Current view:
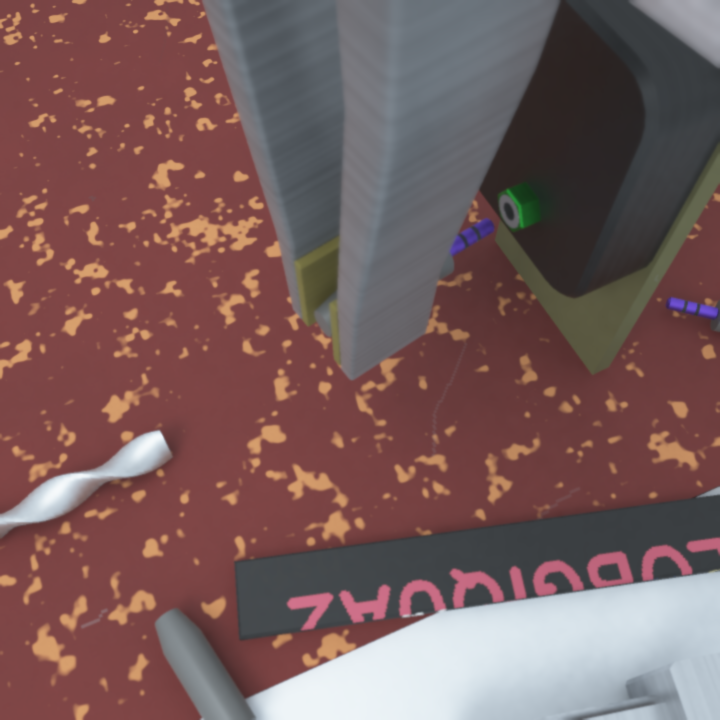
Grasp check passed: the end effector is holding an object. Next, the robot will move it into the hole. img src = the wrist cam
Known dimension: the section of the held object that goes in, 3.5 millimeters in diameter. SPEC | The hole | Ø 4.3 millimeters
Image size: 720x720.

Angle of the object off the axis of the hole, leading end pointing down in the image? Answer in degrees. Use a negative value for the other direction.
-7.3
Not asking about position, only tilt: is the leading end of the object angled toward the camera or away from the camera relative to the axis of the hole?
Away
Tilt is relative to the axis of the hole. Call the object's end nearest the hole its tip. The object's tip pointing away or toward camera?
away
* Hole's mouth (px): [509, 211]
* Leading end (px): [490, 224]
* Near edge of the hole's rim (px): [513, 209]
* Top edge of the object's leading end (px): [488, 219]
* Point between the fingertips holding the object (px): [358, 319]
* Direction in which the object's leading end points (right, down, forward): [0.82, -0.51, 0.28]
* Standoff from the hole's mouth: 5 mm
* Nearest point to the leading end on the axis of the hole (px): [490, 219]
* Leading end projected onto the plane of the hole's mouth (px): [509, 216]
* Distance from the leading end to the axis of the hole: 1 mm
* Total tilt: 8.6°
